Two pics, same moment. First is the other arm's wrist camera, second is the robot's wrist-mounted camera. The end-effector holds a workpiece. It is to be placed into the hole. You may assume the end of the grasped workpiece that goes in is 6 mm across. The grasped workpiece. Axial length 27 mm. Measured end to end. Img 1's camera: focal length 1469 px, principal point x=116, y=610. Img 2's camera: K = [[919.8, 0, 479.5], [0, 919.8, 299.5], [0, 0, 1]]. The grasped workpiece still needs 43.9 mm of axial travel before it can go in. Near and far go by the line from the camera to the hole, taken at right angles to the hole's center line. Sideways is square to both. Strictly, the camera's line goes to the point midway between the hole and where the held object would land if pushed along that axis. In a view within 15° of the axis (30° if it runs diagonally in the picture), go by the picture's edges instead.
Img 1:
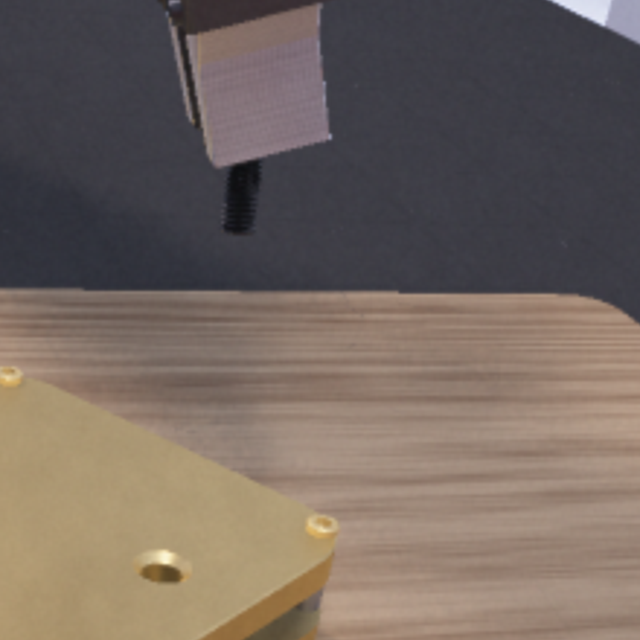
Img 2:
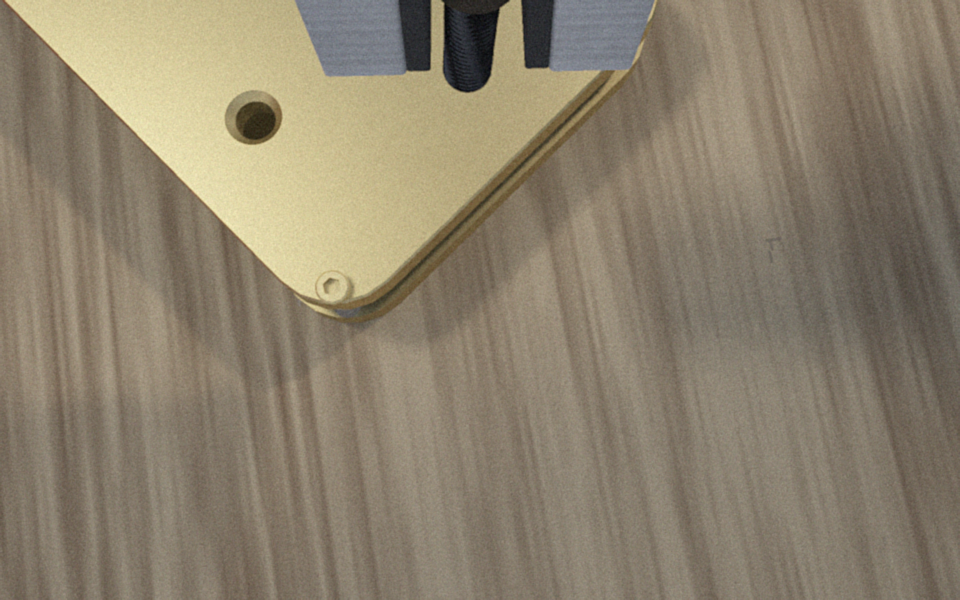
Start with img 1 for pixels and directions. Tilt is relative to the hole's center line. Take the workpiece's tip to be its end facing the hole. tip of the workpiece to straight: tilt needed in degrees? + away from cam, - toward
+3°

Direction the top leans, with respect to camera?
Away from the camera.

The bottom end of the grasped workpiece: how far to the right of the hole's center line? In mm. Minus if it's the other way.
+3.7

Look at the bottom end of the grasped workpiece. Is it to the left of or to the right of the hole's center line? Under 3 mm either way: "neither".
Right

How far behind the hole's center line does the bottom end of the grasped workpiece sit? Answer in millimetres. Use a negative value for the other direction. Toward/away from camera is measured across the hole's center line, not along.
+38.7

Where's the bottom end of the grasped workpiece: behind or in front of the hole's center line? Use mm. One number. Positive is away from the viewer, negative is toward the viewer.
+38.7

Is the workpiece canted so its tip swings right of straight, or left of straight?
Right

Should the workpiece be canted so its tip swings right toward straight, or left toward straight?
Left

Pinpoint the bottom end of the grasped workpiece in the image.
x=237, y=230

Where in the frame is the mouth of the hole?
x=162, y=567

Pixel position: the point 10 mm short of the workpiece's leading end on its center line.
x=244, y=170

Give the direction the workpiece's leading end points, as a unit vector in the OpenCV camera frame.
[-0.07, 0.86, 0.51]

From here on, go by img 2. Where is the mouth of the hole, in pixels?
x=253, y=117

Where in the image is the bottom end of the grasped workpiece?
x=467, y=71

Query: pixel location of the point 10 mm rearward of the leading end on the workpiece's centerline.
x=470, y=30

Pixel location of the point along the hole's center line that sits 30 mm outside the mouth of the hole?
x=199, y=37

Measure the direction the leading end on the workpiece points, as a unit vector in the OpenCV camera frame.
[-0.05, 0.20, 0.98]

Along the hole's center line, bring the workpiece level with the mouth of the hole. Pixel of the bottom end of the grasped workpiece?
x=472, y=180

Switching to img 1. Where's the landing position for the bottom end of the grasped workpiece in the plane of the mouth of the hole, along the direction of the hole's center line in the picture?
x=200, y=461
